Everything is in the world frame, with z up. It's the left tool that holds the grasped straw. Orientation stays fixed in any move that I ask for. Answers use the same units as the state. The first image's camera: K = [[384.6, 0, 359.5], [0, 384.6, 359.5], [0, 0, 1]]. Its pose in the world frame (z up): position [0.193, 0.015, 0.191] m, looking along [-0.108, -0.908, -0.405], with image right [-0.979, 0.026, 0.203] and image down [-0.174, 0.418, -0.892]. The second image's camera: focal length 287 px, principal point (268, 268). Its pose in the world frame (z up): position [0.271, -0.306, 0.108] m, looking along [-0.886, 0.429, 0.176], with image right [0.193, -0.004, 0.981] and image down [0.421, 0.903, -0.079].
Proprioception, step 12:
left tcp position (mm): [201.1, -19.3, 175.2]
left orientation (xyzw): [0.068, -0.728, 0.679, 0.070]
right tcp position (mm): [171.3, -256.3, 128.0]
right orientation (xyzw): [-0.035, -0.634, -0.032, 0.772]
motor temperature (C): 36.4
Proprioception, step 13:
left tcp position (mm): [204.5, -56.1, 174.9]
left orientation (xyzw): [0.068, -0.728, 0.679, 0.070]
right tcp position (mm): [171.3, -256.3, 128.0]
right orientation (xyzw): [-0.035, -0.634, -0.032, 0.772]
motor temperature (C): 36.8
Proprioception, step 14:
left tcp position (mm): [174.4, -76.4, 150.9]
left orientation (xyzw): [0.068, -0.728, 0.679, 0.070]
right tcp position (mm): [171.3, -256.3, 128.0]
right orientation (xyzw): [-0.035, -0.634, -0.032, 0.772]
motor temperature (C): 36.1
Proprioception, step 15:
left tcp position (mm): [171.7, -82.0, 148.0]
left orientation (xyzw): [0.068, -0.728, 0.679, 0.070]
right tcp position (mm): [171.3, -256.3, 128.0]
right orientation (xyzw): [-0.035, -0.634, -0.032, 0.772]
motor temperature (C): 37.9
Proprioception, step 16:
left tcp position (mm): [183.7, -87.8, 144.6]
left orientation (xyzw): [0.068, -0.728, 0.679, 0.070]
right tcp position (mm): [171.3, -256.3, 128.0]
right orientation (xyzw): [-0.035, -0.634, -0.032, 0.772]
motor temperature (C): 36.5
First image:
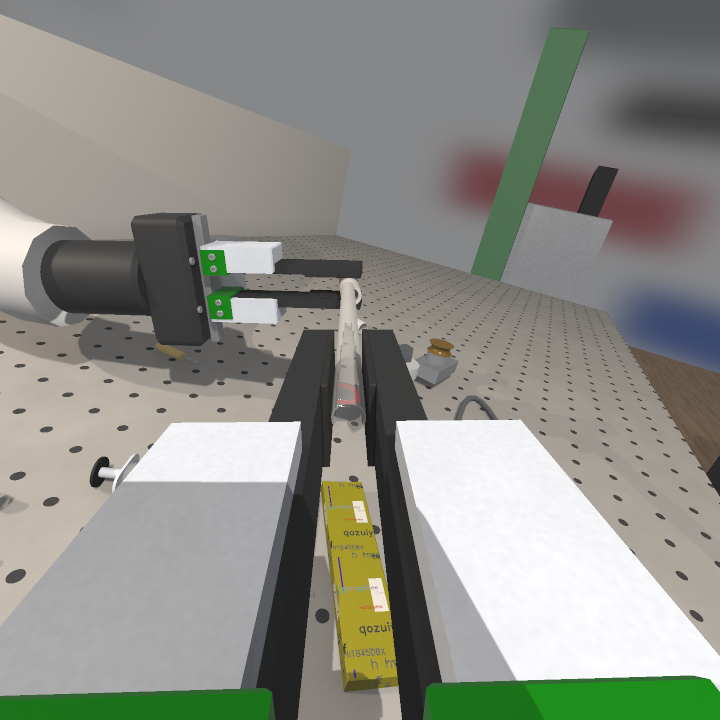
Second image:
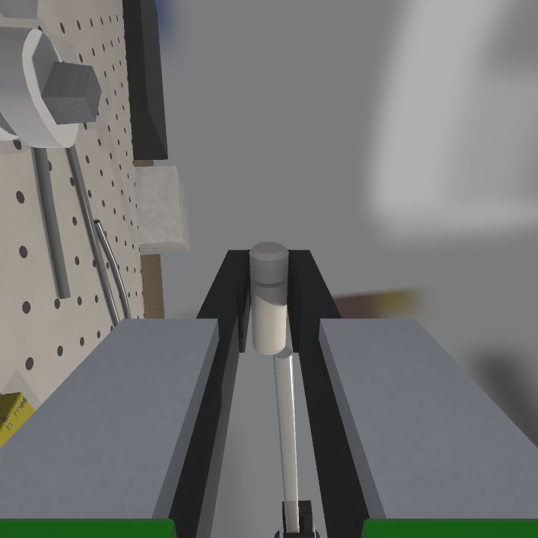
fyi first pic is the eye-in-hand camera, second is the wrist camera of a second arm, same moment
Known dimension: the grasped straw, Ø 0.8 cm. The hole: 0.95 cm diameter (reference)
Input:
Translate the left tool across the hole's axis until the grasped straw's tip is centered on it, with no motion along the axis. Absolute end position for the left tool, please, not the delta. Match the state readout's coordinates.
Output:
[180.5, -87.9, 139.6]
